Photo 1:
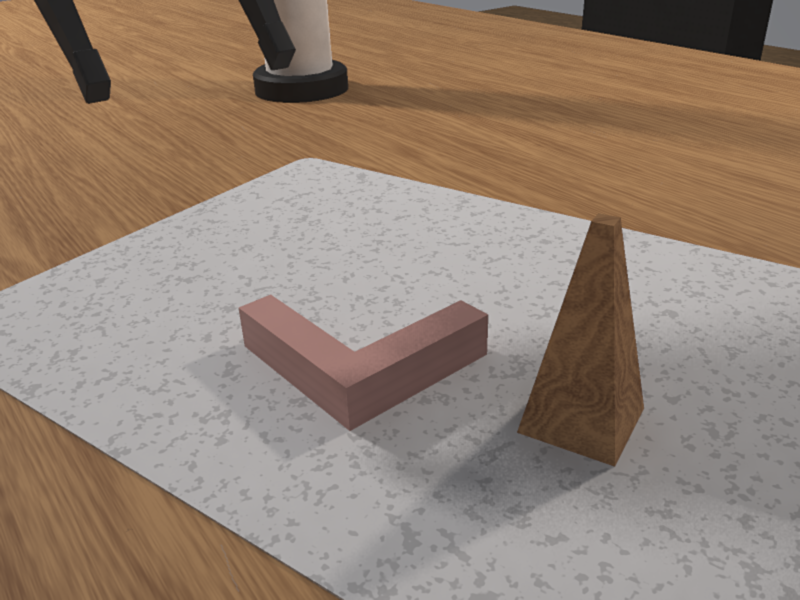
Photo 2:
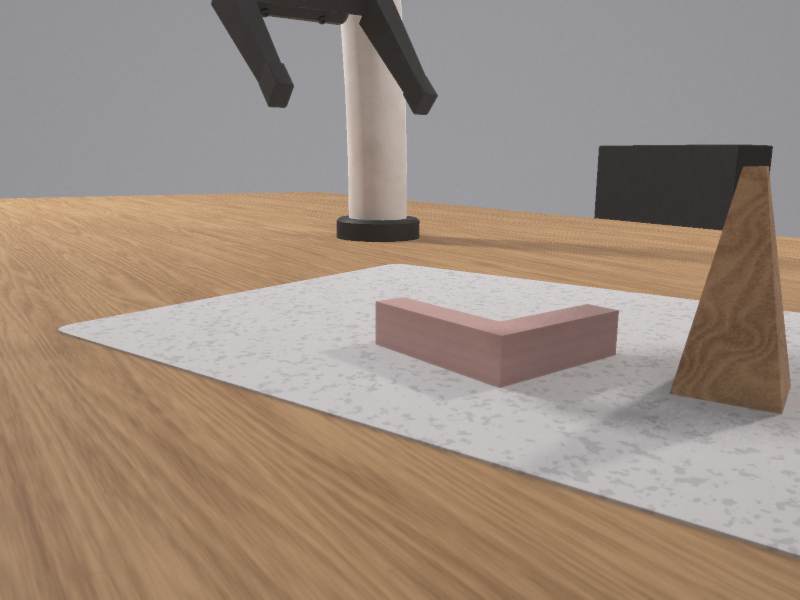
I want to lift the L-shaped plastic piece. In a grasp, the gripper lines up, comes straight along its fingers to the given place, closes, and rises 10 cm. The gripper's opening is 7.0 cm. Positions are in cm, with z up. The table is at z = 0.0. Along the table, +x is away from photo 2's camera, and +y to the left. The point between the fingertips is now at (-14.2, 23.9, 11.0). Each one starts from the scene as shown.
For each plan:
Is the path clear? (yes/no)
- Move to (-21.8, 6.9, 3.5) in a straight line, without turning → no
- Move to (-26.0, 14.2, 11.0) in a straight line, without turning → yes
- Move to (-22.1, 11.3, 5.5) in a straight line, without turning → yes
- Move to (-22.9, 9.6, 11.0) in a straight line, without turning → yes
